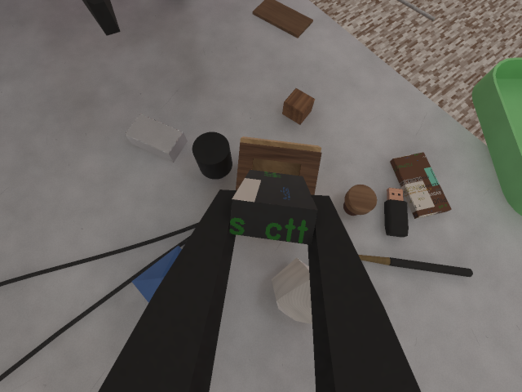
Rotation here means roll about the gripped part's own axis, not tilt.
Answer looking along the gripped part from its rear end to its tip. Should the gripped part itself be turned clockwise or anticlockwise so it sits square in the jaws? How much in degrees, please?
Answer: 4° anticlockwise
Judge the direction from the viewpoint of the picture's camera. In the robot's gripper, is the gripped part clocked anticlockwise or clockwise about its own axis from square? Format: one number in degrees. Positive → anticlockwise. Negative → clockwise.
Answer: -4
